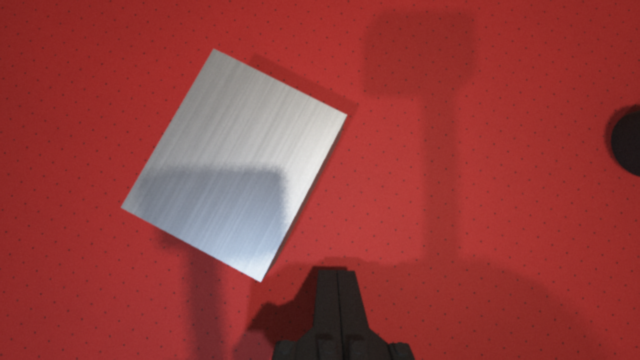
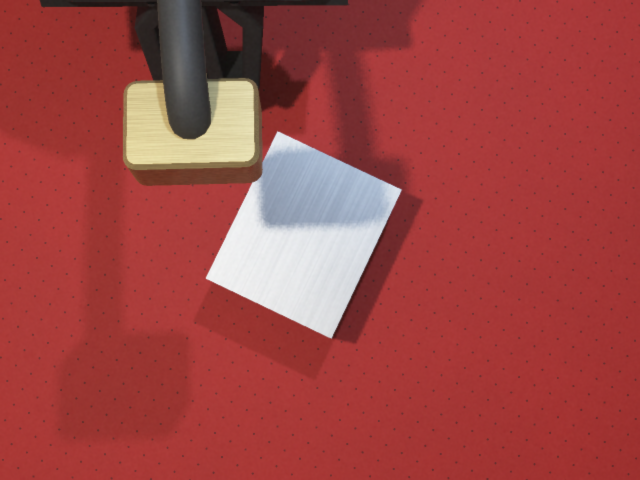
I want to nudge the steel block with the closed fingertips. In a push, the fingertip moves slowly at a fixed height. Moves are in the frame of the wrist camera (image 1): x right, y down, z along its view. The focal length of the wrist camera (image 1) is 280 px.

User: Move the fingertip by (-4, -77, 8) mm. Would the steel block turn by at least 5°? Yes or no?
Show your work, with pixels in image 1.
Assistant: The push goes from (335, 283) to (326, 132).
In image 1, it goes mostly up.
The center of mass is at (247, 167). Projected to the push's height, it's at (253, 170).
The push's line passes right of the center of mass.
Pushing up, right of the center of mass, turns it counterclockwise.
Answer: Yes
